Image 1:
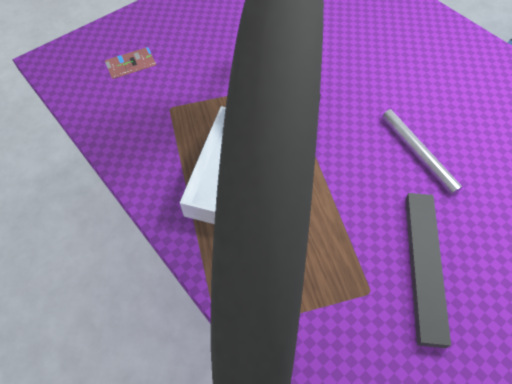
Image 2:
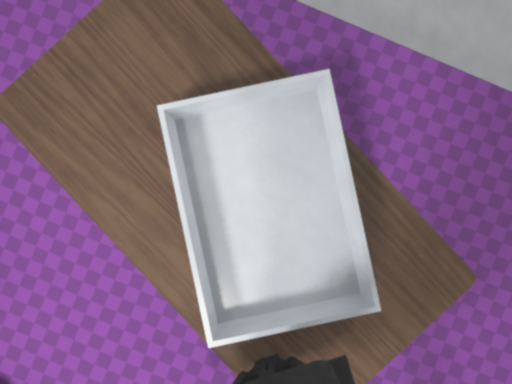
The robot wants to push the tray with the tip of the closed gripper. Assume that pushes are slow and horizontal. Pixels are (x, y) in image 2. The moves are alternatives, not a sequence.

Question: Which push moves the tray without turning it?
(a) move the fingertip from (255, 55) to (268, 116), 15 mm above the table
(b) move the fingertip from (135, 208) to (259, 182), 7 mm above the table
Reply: (a)

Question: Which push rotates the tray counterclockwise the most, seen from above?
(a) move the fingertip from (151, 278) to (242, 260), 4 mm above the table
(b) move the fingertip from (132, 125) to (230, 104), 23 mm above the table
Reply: (a)

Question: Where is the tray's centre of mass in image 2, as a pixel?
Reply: (267, 206)

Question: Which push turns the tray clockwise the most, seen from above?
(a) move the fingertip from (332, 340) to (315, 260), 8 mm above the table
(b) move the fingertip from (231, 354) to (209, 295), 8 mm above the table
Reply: (b)
